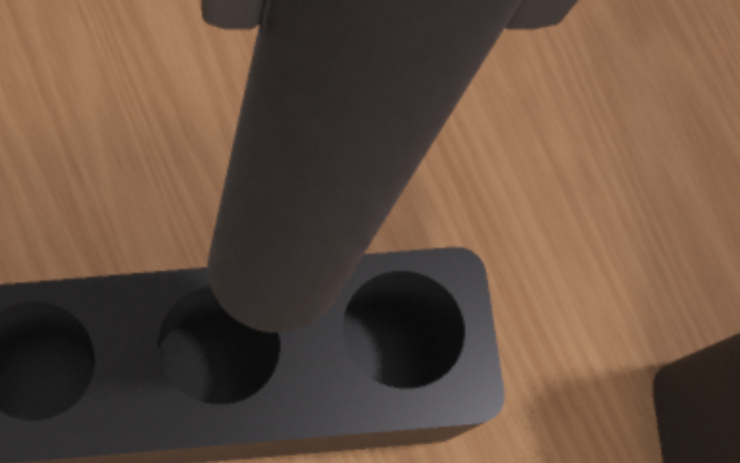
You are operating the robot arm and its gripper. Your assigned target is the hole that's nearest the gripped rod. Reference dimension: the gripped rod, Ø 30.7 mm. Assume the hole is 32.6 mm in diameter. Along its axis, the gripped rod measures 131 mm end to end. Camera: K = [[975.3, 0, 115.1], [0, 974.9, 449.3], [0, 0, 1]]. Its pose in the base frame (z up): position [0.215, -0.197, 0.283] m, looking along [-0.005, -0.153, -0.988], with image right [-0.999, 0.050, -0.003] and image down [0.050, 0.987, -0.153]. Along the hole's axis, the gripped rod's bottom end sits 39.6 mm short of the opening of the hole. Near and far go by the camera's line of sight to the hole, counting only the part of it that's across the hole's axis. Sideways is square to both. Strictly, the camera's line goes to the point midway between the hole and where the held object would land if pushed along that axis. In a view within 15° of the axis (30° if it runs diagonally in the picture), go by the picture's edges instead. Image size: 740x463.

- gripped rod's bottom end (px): (275, 267)
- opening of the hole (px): (219, 344)
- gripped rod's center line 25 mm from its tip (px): (294, 221)
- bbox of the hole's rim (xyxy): [158, 286, 280, 404]
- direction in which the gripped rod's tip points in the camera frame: [0.01, 0.19, 0.98]
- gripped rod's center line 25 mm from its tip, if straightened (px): (294, 225)
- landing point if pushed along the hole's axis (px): (251, 317)
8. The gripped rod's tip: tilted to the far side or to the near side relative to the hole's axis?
near side
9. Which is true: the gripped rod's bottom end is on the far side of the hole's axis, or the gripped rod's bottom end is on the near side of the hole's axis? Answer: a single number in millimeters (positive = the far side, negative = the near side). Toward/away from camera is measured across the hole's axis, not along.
10
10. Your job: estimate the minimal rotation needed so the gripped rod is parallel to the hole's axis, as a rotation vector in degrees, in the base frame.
[-2, 0, 0]
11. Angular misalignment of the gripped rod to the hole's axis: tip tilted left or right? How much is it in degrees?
1° right
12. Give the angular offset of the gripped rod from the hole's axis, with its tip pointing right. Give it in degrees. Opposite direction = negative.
1
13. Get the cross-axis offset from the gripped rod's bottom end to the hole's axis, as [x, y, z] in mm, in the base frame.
[9.1, 6.9, 0.0]
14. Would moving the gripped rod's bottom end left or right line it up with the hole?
left
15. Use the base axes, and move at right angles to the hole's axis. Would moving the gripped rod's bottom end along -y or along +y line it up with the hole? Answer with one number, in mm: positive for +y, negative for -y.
7
